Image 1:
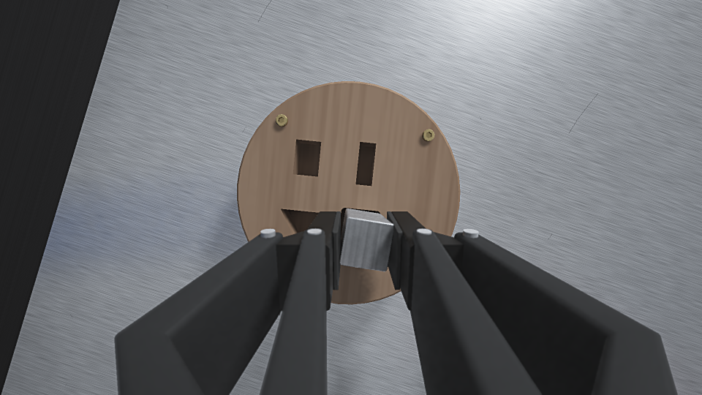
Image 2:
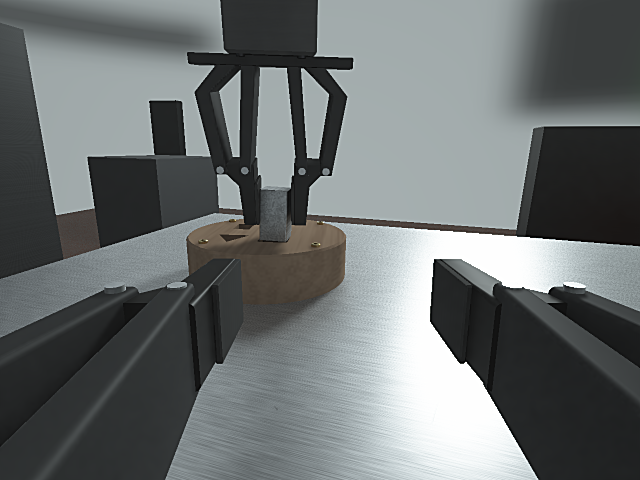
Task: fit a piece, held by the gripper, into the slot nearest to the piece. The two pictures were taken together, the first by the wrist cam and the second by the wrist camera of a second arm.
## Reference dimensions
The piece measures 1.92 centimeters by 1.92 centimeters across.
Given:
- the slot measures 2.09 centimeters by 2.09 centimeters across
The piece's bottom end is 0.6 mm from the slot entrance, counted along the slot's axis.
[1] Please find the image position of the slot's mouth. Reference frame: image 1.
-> [359, 229]
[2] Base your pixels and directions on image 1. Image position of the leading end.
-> [360, 228]
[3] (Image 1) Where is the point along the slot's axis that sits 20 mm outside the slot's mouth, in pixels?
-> [360, 236]
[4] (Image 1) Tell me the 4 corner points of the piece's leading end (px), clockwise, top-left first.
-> [345, 208], [381, 213], [375, 249], [339, 243]
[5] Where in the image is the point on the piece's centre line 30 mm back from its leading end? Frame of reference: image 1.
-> [365, 241]
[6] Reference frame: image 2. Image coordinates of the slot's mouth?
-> [274, 238]
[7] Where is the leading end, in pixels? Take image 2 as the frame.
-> [275, 237]
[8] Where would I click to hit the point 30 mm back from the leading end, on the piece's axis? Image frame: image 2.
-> [276, 195]
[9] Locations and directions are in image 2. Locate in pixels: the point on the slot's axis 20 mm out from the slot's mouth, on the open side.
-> [274, 210]
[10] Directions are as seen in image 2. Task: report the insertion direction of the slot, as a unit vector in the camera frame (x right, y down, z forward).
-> [-0.02, 0.97, 0.26]
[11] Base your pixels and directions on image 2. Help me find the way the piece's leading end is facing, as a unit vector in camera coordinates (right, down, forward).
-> [-0.05, 0.96, 0.27]
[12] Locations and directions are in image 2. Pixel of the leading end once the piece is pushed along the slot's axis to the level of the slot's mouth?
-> [275, 238]
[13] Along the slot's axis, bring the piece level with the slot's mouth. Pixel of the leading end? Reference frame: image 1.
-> [360, 228]
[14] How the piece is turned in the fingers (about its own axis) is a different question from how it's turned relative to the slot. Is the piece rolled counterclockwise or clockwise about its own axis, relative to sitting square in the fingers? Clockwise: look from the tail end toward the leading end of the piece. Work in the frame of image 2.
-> Clockwise
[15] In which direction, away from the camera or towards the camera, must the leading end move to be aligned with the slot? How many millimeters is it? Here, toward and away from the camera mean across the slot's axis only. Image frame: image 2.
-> 0 mm
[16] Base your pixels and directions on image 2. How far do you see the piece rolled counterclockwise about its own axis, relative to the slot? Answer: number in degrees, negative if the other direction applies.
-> -4
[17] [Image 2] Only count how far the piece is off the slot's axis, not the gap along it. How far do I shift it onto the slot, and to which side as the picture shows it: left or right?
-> 1 mm to the left
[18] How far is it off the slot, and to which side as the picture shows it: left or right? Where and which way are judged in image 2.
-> 1 mm to the right
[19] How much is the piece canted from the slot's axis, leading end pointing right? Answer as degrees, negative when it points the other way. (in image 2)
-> -2
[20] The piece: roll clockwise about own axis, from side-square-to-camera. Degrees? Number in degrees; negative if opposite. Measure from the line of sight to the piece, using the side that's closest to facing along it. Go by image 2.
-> 13
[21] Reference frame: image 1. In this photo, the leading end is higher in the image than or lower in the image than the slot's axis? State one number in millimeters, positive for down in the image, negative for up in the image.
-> 0
